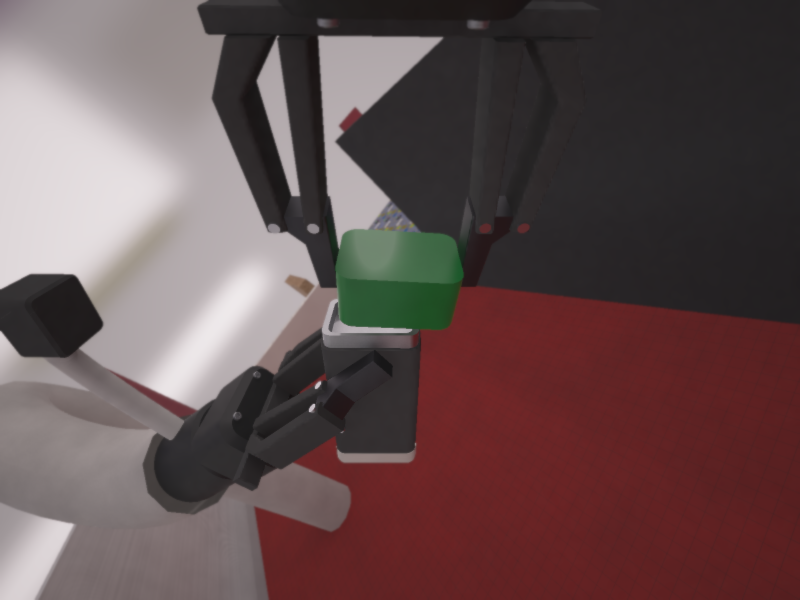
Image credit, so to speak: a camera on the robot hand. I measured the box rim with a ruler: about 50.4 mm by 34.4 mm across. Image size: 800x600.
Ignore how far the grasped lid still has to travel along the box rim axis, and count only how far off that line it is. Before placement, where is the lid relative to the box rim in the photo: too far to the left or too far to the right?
It's too far to the right.
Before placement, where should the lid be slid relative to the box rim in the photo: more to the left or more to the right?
It should be slid more to the left.
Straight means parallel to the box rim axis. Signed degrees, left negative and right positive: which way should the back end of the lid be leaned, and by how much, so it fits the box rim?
-3°
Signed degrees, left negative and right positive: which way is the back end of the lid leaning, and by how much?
+3°
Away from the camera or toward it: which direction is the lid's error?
Toward the camera.
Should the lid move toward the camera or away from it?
away
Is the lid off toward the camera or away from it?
toward
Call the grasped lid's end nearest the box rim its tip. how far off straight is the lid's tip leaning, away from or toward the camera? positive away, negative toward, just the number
+10°
